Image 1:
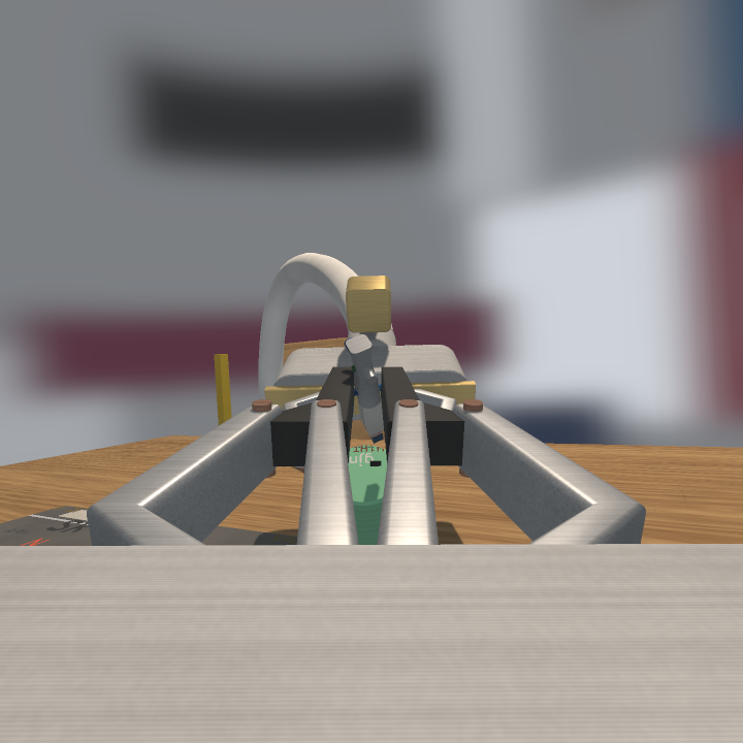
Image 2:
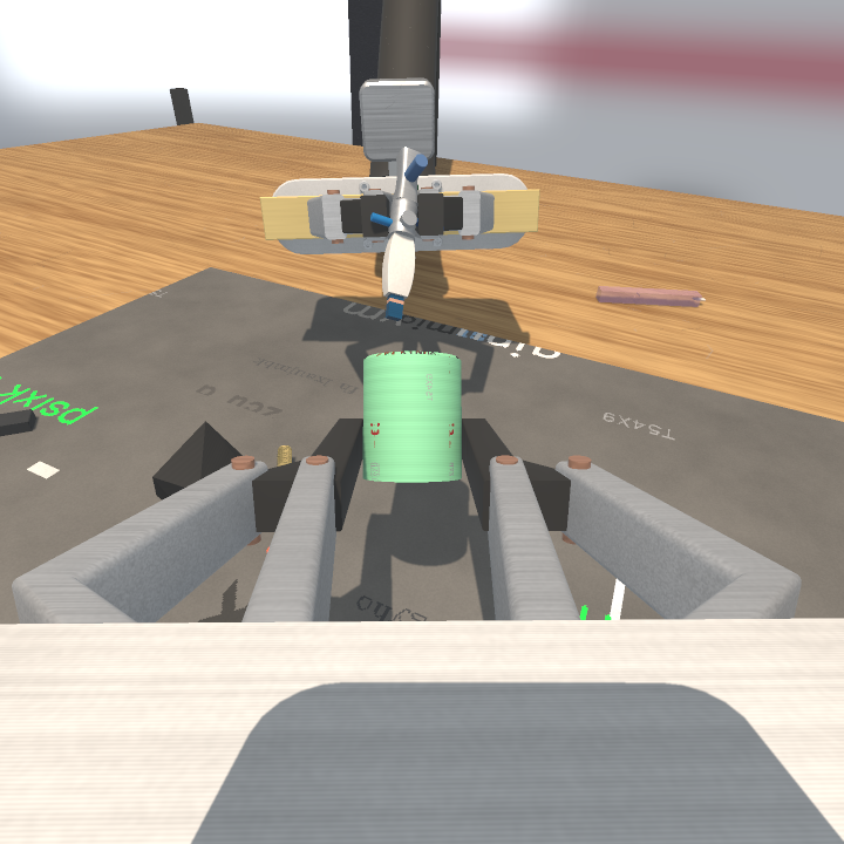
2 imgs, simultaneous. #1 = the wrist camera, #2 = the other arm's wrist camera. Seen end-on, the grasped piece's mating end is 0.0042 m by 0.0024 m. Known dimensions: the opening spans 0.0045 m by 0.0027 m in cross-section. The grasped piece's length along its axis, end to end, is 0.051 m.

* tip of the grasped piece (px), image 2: (393, 318)
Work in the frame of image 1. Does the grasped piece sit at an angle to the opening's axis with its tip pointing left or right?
right
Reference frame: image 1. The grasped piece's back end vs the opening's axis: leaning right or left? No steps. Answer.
left
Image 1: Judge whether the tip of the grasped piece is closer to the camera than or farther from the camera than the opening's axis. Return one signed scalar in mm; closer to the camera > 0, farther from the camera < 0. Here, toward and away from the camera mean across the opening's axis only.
-3
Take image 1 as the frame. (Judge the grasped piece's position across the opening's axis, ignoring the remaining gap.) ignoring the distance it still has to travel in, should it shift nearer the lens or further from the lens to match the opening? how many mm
nearer the lens, 3 mm
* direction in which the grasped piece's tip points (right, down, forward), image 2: [-0.08, 0.98, -0.18]
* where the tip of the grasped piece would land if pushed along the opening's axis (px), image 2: (393, 354)
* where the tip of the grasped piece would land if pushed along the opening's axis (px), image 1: (378, 456)
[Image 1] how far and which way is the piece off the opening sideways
1 mm right
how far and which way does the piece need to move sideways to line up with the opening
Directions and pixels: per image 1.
1 mm left
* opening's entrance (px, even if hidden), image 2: (397, 356)
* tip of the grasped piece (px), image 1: (377, 439)
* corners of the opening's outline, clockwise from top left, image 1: (369, 460), (381, 460), (381, 466), (369, 466)
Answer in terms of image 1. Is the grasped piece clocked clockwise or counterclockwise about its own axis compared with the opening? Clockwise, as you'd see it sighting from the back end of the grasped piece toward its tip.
counterclockwise
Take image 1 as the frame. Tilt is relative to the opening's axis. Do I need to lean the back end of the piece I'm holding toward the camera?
No.
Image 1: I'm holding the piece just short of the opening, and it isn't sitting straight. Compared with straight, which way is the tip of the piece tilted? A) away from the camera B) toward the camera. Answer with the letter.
A
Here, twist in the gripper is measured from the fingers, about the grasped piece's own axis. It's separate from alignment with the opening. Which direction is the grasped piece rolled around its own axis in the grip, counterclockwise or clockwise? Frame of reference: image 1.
counterclockwise
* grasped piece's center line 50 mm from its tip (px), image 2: (408, 160)
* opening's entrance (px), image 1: (375, 463)
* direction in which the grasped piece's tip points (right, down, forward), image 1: [0.12, 0.67, 0.74]
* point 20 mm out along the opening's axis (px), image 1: (374, 427)
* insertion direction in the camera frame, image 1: [0.04, 0.78, 0.63]
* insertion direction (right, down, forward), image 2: [0.00, 1.00, -0.03]
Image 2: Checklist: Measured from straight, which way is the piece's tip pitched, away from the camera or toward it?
The tip is pitched 9° toward the camera.
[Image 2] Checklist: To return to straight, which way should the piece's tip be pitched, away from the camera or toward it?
The tip should be pitched 9° away from the camera.
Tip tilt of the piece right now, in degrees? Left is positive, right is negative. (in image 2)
+5°
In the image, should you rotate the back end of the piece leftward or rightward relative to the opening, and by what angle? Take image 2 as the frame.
Leftward, 5°
